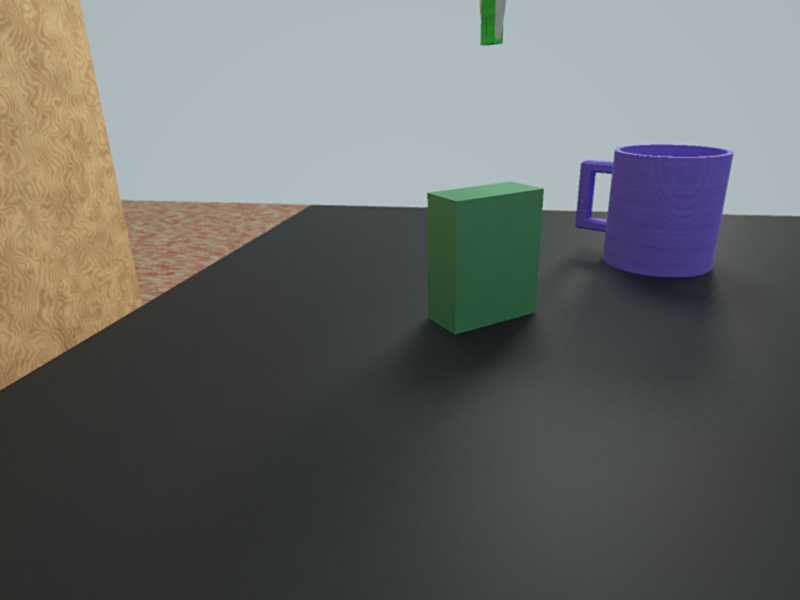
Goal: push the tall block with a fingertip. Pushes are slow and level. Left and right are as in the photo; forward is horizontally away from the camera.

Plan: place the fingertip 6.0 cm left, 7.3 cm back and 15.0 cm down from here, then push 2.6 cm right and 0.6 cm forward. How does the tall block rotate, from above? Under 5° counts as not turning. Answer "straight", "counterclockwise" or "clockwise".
straight
